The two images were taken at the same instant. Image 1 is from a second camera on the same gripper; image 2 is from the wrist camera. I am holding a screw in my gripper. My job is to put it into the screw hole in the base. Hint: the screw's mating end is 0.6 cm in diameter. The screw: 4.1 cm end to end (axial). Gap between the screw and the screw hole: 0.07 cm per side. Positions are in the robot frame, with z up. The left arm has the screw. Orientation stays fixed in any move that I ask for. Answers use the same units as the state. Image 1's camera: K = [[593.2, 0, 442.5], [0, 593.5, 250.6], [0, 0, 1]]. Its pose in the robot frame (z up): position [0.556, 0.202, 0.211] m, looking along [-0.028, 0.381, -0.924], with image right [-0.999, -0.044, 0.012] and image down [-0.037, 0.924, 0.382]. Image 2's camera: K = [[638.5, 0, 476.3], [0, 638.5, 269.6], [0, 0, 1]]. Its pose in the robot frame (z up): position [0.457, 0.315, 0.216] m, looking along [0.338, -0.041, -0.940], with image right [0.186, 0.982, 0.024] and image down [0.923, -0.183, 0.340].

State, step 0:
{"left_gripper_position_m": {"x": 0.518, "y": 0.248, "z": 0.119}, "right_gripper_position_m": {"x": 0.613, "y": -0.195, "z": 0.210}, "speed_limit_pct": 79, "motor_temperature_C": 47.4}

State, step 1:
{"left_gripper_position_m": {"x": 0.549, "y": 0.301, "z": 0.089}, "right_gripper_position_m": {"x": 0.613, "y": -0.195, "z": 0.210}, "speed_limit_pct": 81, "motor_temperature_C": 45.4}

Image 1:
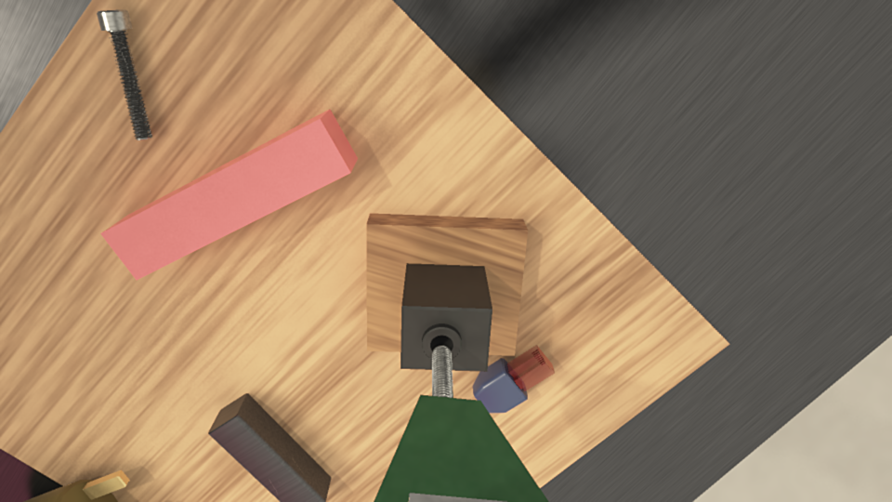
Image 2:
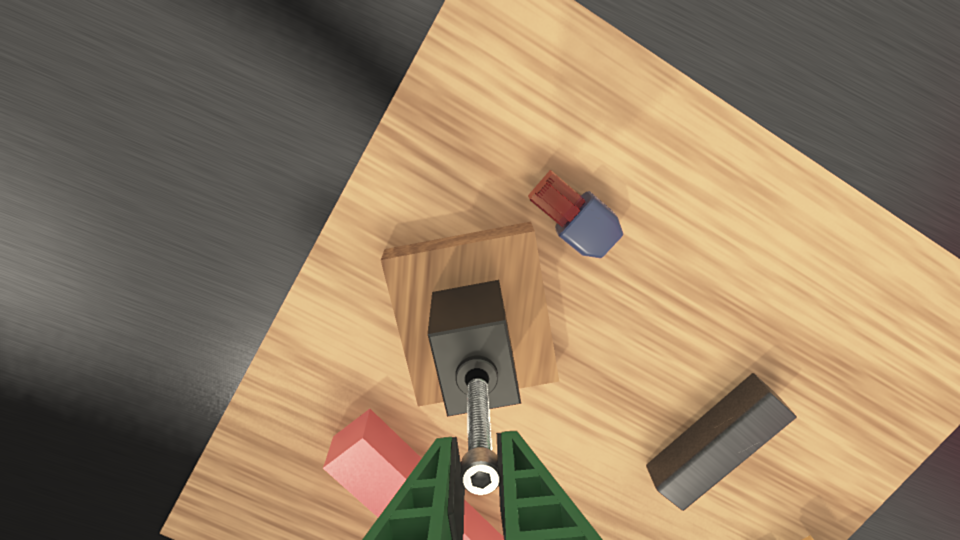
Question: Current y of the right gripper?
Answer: -0.195 m
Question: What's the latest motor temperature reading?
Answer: 45.4 C
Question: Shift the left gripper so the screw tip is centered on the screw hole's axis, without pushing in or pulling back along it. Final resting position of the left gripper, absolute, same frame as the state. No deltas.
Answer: {"x": 0.549, "y": 0.301, "z": 0.089}
